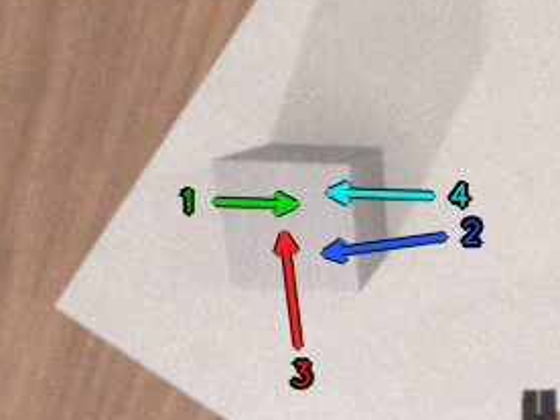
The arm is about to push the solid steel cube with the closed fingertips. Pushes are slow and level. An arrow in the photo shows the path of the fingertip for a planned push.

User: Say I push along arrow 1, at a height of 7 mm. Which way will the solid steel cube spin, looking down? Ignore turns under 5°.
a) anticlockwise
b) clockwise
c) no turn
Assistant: c
